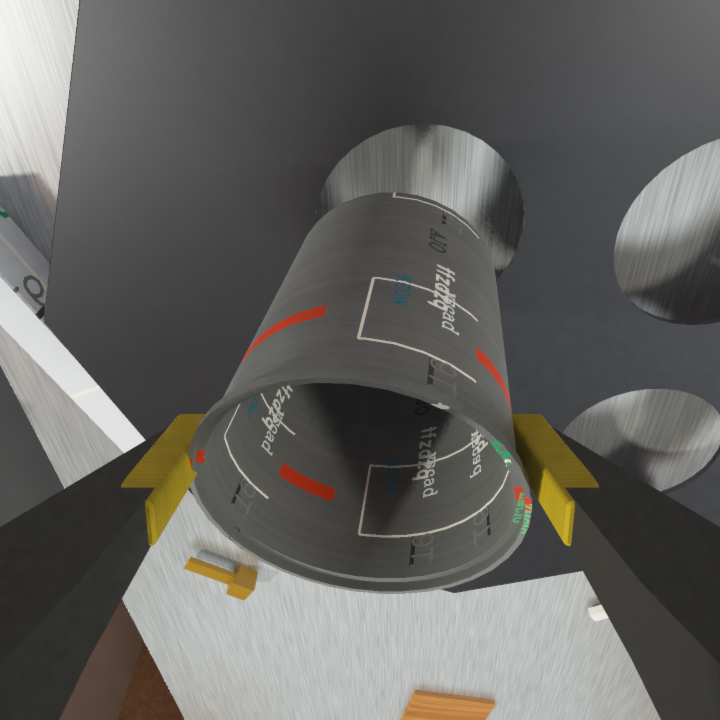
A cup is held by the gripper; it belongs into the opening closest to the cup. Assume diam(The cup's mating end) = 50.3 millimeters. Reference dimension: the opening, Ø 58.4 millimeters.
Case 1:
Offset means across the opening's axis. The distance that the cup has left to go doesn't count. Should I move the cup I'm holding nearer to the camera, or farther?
I should move it nearer.

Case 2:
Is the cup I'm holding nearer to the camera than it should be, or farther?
It's farther than it should be.

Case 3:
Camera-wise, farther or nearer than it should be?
Farther

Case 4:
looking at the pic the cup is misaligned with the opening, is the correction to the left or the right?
to the right

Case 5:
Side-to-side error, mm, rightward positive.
-7 mm

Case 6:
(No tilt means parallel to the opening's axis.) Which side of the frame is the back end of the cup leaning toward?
Left

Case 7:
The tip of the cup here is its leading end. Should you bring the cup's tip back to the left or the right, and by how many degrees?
The left, 6°

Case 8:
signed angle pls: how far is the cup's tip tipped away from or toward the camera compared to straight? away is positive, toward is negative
-2°

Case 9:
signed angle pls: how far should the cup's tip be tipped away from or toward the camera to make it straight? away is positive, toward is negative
+2°
